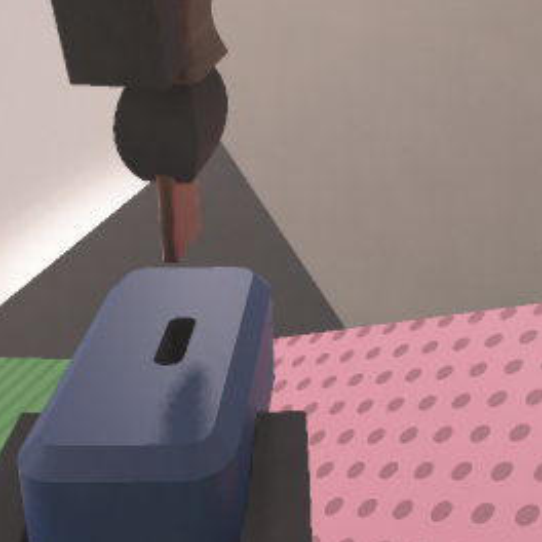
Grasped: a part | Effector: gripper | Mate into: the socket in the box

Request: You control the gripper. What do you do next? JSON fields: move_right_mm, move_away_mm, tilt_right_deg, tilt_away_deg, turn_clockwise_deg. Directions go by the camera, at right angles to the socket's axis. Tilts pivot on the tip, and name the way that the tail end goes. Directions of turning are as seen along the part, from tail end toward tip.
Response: {"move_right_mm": -1.6, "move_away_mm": -7.0, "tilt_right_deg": 0, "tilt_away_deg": 4, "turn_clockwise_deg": -7}
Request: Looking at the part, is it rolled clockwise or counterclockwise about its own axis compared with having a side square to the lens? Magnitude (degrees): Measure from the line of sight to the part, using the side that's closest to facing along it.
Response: 20 degrees clockwise
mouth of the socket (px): (175, 339)
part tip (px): (182, 244)
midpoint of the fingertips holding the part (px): (172, 18)
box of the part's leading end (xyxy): [164, 228, 199, 262]
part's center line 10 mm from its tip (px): (177, 170)
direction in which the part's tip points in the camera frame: [-0.01, 0.93, 0.36]
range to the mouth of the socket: 11.1 cm
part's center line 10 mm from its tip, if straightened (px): (176, 168)
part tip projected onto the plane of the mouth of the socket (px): (187, 309)
